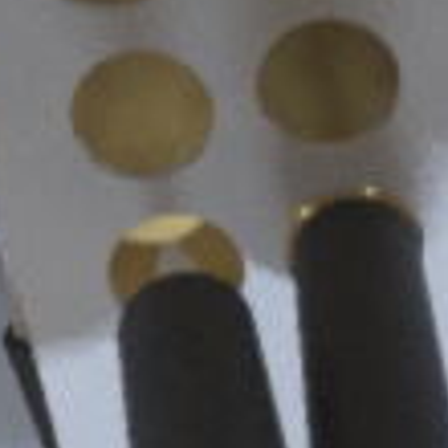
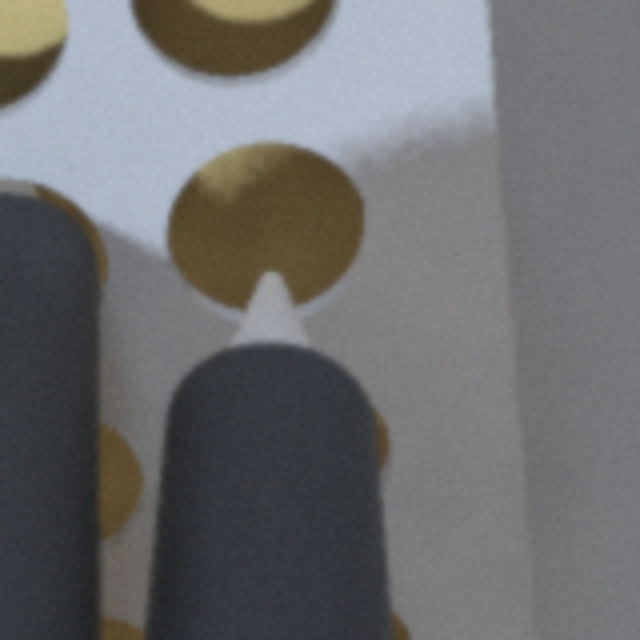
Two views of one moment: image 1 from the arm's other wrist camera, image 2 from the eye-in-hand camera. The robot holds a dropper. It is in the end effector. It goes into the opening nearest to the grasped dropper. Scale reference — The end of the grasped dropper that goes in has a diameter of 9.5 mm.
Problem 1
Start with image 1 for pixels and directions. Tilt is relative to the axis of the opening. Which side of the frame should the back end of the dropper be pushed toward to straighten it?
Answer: Left
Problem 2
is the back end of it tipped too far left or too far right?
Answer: right
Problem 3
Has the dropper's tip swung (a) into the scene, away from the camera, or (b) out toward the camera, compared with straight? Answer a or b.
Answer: a
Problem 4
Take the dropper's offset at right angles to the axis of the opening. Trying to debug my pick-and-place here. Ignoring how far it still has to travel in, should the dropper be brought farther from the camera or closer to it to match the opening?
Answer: Farther
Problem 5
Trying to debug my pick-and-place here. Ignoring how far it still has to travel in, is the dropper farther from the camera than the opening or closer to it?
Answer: Closer
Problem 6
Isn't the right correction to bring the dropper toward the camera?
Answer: No
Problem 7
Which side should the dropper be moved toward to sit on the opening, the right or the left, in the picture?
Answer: right
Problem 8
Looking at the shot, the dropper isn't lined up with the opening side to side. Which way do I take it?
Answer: Right
